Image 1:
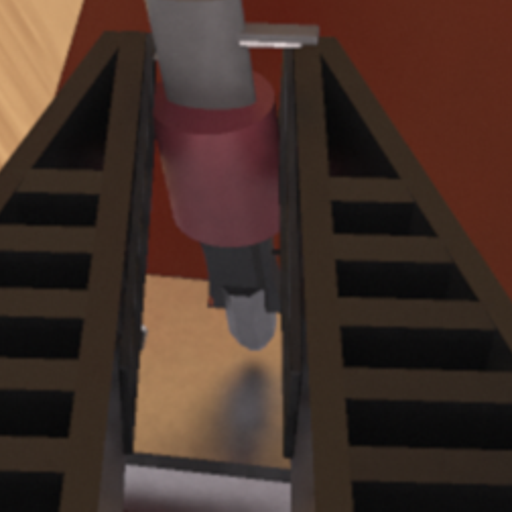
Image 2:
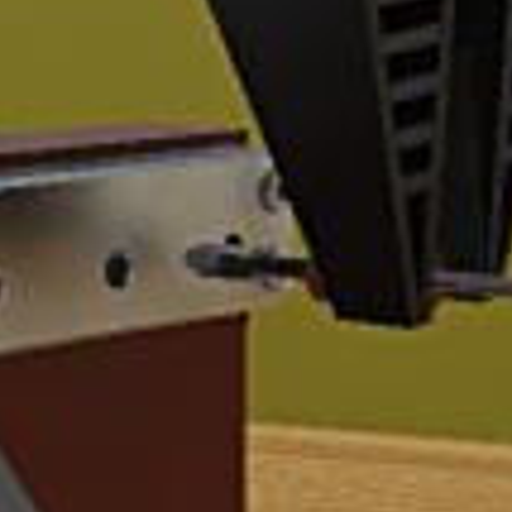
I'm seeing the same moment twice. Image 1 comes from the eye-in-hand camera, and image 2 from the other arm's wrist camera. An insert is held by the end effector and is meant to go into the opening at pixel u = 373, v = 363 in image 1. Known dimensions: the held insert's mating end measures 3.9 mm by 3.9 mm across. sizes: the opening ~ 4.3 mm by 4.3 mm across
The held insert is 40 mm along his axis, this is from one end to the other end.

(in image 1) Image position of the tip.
(256, 342)

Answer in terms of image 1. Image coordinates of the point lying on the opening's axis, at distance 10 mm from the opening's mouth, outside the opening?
(380, 293)

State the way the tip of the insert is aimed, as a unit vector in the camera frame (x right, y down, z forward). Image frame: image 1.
[0.13, 0.75, 0.65]

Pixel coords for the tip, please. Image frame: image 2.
(187, 257)

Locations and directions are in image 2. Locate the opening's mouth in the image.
(118, 269)

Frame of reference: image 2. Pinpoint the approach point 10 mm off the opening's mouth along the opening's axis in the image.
(189, 277)

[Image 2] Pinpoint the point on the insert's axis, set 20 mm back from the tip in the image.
(344, 272)

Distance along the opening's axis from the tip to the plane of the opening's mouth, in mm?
2.1 mm

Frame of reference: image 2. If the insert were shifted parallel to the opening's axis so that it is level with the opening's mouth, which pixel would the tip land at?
(172, 256)

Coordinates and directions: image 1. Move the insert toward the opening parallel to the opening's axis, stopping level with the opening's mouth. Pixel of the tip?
(256, 356)

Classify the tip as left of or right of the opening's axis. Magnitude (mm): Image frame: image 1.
10.3 mm left

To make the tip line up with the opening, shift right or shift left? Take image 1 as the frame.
Right

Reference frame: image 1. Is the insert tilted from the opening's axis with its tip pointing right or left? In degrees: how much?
6.7° right

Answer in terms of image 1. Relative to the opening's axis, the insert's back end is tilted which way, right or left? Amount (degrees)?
6.7° left
